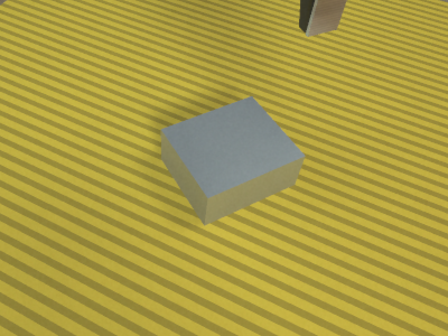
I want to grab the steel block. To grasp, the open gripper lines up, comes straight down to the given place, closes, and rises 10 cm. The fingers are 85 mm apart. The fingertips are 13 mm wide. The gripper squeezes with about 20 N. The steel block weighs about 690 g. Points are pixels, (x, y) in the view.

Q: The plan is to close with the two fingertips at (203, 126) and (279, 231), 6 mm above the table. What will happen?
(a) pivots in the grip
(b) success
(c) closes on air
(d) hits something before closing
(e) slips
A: b
